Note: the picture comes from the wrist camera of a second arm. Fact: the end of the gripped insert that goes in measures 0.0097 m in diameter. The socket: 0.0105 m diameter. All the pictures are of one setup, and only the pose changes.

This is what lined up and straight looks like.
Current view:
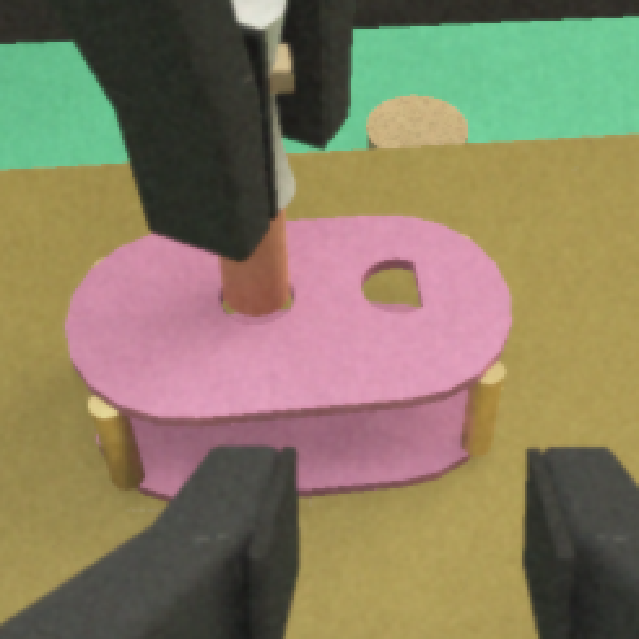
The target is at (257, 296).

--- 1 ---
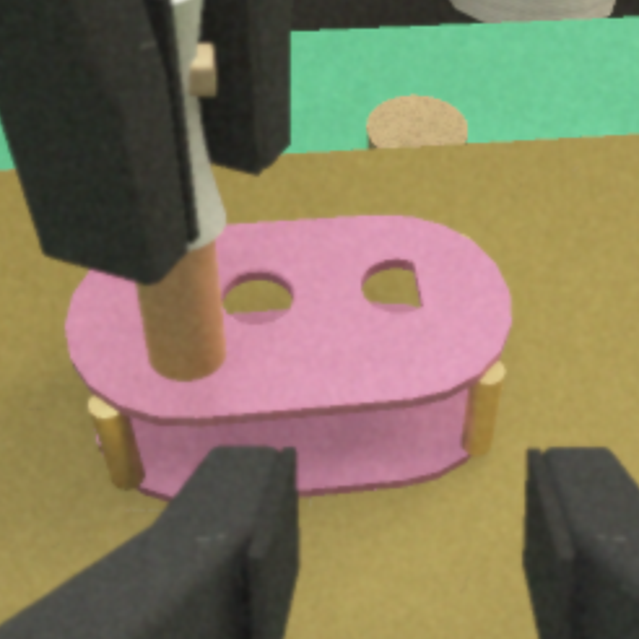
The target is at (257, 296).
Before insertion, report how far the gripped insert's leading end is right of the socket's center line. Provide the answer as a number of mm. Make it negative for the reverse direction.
-10
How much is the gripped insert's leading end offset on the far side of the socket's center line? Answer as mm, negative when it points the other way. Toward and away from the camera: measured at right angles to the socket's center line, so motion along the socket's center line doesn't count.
-21
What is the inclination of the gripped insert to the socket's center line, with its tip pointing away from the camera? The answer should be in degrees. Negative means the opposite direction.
-9

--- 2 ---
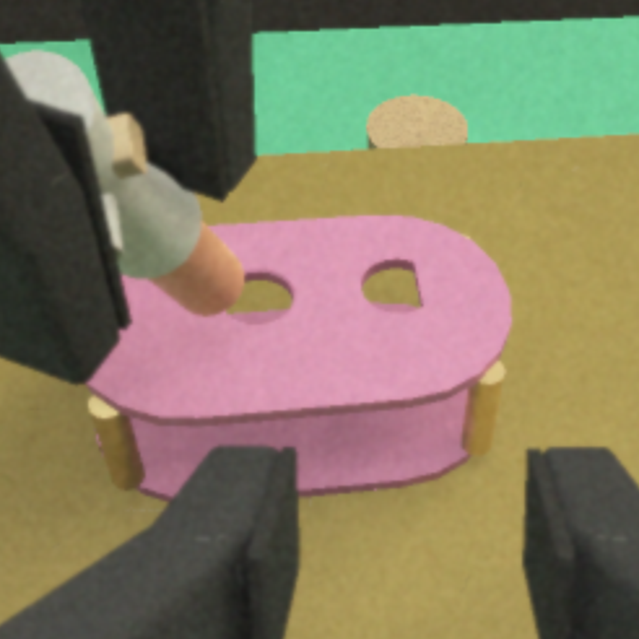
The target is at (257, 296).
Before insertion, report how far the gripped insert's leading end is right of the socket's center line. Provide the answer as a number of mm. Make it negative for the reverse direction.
-6
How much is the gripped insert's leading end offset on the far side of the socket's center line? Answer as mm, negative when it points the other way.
-9
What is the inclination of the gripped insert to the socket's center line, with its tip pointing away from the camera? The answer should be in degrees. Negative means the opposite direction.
+23

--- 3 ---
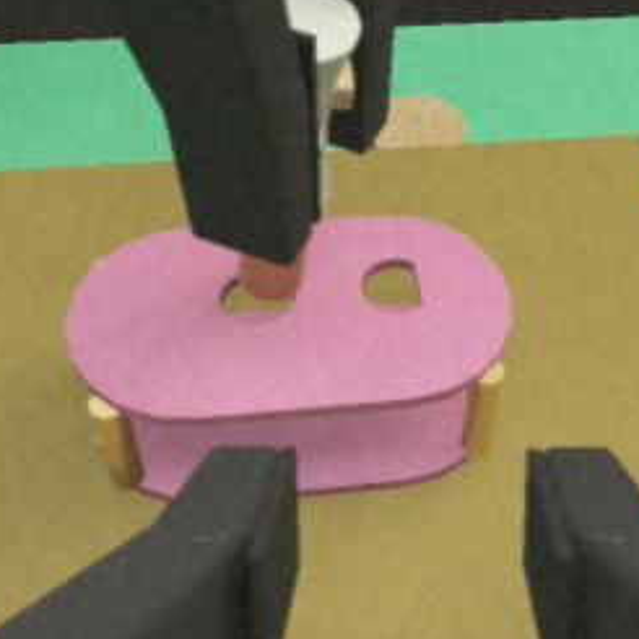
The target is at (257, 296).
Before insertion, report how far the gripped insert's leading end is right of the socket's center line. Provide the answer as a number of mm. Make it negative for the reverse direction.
+2
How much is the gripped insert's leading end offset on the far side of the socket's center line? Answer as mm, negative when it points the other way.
+2
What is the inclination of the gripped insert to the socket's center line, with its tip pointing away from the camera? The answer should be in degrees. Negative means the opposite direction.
+8

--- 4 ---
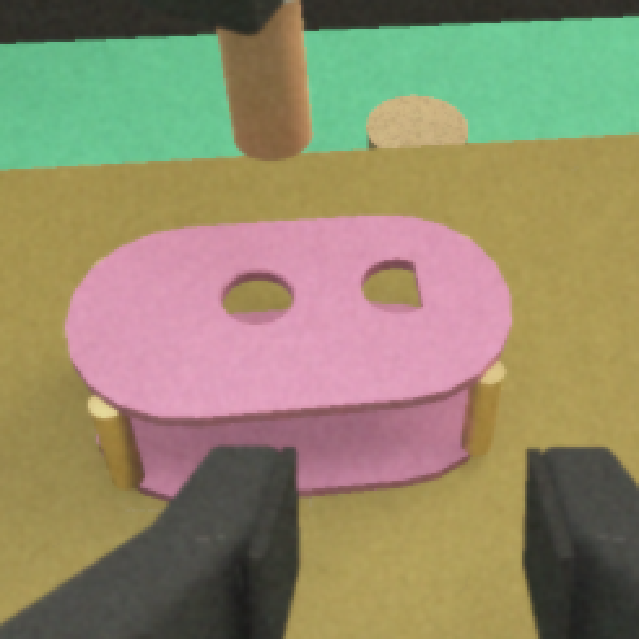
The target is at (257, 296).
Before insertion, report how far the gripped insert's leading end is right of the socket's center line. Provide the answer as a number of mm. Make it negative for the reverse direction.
+4
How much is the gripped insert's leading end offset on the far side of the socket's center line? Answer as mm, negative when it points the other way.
-2
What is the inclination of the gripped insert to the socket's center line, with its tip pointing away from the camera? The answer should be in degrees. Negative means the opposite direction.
-6

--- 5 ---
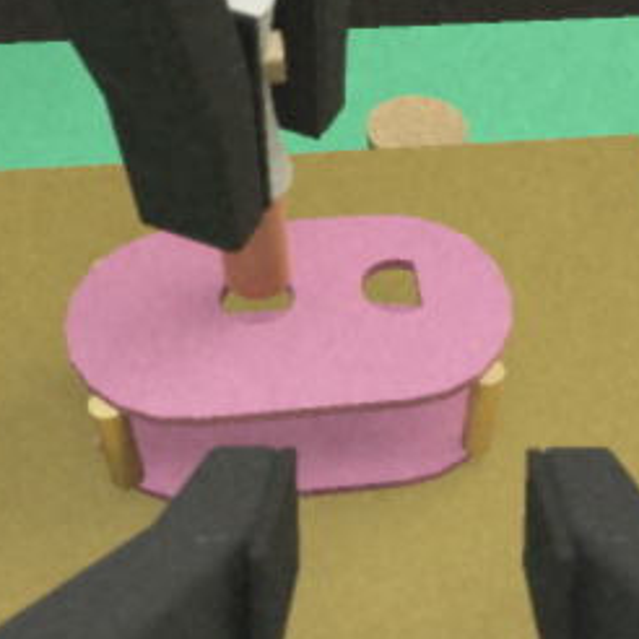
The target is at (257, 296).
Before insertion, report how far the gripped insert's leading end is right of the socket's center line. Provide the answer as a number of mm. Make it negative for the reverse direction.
0
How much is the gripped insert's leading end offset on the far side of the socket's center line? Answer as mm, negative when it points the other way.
+1
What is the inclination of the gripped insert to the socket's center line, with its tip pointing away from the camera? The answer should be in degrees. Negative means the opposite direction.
+3

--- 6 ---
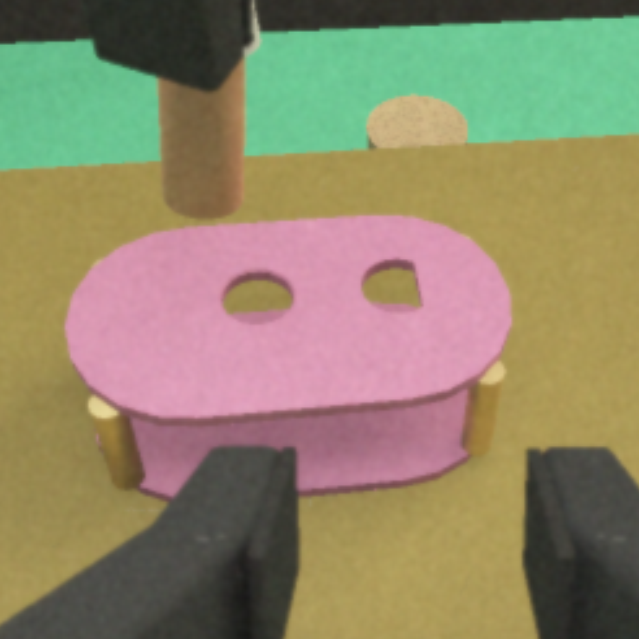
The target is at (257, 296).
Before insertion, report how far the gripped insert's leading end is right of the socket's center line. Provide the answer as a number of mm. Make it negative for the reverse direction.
-5
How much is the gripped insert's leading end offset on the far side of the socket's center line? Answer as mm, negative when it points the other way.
-9
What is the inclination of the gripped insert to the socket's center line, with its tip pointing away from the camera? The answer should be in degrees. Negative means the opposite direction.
-10

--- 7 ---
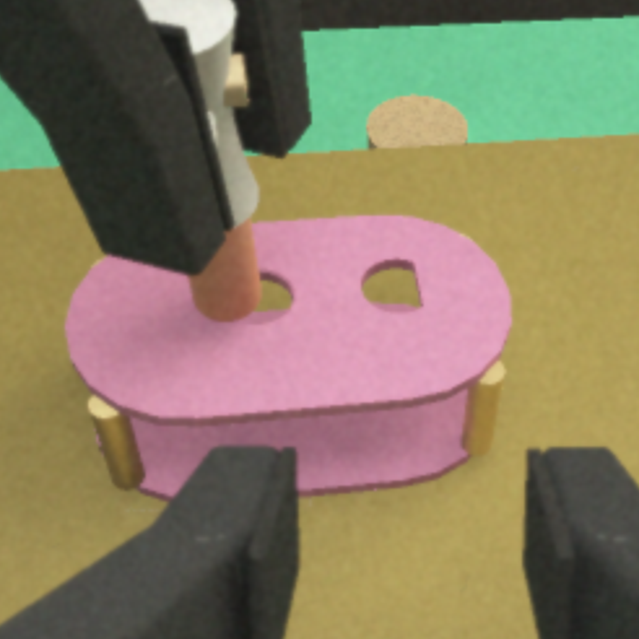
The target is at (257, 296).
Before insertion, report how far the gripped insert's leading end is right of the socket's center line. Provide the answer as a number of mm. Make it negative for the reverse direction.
-4
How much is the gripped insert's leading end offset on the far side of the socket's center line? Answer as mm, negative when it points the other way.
-2
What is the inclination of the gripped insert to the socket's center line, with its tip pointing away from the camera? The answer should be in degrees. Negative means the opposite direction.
+4
